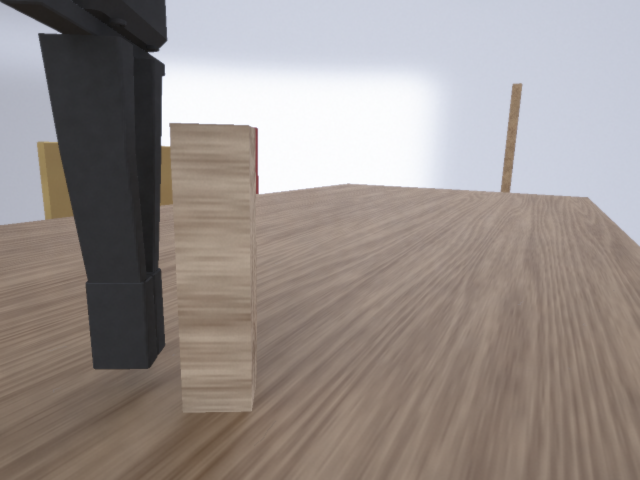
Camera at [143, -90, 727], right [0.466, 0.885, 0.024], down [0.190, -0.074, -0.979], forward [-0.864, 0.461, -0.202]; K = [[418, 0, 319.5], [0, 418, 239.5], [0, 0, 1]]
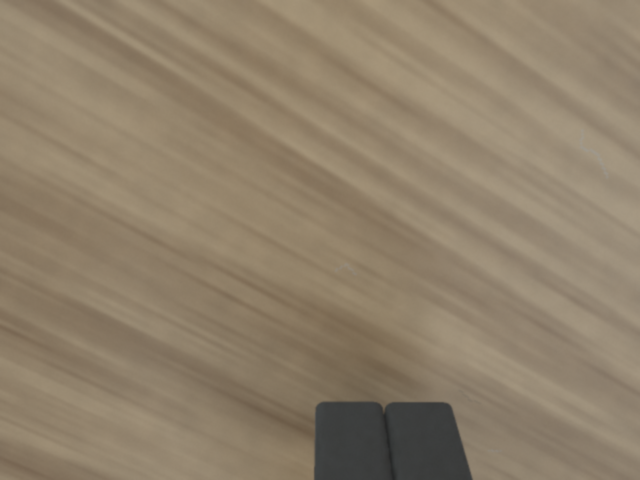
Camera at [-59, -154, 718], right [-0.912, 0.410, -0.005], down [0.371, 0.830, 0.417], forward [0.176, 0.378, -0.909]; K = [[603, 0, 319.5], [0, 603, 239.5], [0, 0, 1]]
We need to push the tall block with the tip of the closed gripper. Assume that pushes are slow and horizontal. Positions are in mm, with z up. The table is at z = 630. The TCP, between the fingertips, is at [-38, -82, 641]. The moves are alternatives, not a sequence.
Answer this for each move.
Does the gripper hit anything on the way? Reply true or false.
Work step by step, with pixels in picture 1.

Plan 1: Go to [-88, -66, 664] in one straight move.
Path of the gripper's tip: [131, 356] to [154, 269]
Height above the table: 11 mm to 34 mm
Nothing is in the way.
Answer: false

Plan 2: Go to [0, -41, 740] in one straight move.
Path of the gripper's tip: [131, 356] to [251, 113]
Height above the table: 11 mm to 110 mm
After 34 mm, a finger hits the tall block at [191, 291].
Answer: true

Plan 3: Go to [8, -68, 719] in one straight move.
Path of the gripper's tip: [131, 356] to [175, 177]
Height above the table: 11 mm to 89 mm
After 45 mm, a finger hits the tall block at [182, 280].
Answer: true
